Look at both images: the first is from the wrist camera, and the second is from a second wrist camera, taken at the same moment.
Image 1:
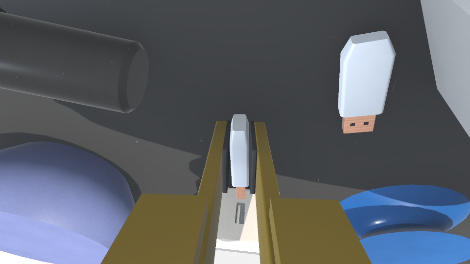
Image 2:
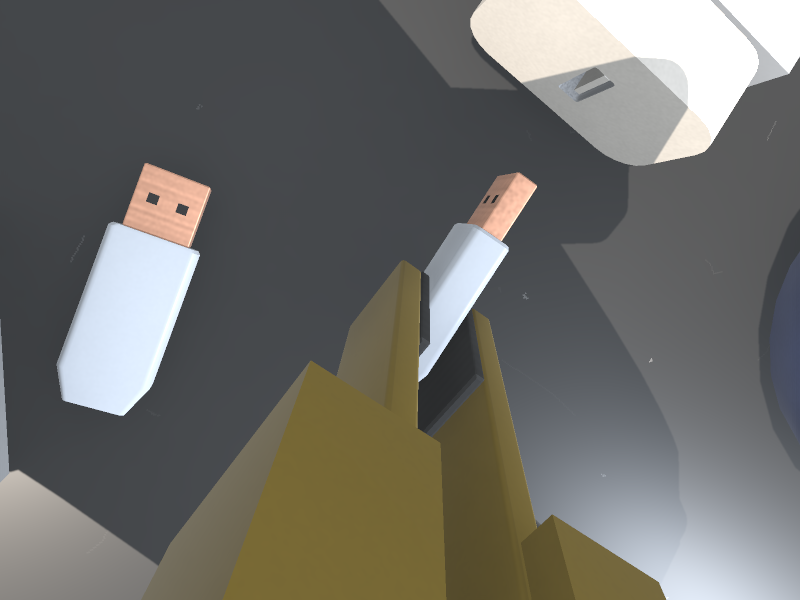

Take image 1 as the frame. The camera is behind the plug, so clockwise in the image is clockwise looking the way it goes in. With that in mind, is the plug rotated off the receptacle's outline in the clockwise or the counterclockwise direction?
It's rotated off in the counterclockwise direction.
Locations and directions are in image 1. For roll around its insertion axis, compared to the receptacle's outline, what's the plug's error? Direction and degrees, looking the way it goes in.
Counterclockwise 4°
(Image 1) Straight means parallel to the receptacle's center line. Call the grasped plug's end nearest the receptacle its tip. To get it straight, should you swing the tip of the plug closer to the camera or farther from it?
farther
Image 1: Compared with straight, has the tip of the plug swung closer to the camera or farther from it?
closer
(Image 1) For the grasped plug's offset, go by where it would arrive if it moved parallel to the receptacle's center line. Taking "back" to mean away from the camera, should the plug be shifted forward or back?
forward
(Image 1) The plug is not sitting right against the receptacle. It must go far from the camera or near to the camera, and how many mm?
Near to the camera, by 4 mm.
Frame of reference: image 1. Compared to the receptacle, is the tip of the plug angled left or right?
Right.
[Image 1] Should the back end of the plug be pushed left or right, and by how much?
Right, 2°
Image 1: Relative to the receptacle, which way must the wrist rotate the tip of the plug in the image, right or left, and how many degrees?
Left, 2 degrees
